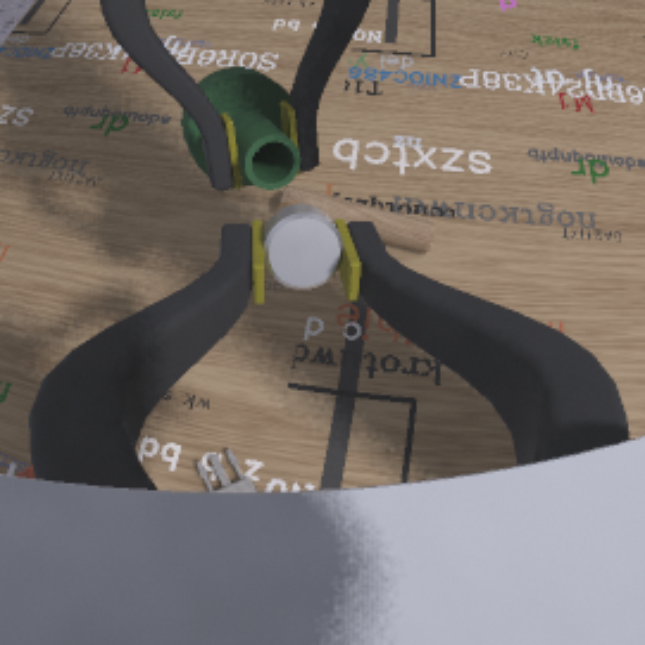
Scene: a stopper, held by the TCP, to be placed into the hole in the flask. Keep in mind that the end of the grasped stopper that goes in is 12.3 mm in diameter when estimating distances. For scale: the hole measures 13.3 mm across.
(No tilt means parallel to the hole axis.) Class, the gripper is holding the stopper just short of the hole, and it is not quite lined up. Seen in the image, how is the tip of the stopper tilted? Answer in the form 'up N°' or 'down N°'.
down 11°
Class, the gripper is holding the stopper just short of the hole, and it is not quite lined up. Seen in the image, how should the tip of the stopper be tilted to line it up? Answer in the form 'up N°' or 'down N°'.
up 11°
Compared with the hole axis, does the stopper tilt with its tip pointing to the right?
yes
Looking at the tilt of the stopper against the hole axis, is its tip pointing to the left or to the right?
right
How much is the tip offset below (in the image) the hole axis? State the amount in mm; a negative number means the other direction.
+7.5
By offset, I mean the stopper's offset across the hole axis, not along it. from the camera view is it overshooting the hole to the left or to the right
to the left
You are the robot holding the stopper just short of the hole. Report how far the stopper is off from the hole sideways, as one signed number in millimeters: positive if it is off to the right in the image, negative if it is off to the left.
-2.4 mm
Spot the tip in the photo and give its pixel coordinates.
(291, 220)
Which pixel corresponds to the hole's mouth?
(273, 162)
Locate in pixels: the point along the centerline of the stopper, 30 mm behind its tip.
(303, 249)
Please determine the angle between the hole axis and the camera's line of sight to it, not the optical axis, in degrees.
24°
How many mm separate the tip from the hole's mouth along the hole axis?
27.0 mm
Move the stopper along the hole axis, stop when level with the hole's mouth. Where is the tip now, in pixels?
(265, 186)
